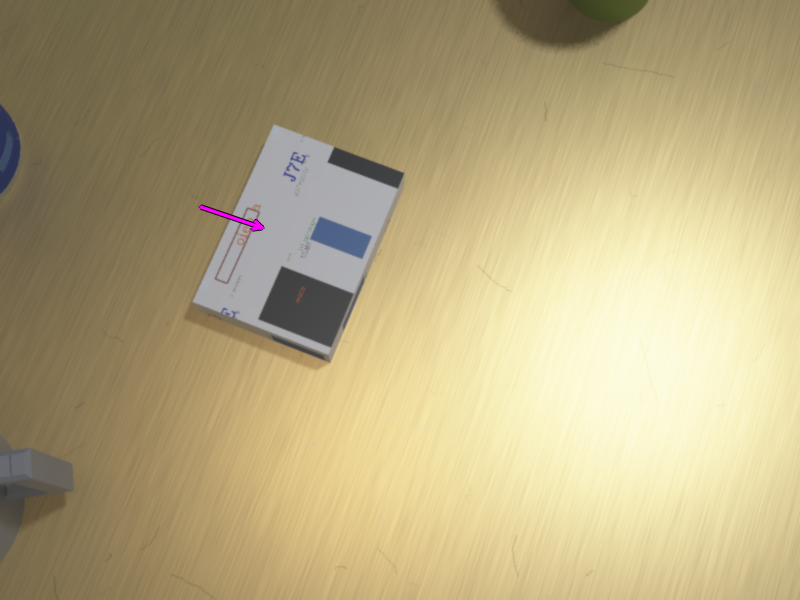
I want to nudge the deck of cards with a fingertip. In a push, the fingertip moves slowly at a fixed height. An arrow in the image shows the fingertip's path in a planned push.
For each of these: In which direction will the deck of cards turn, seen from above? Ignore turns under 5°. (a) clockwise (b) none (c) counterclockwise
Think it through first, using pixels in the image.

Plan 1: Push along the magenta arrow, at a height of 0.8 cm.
Center of mass: (302, 242)
Path: (201, 207) to (261, 227)
Looking along the push, its line passes 0.1 cm left of the center of mass.
That leaves almost no lever to turn it.
Answer: b
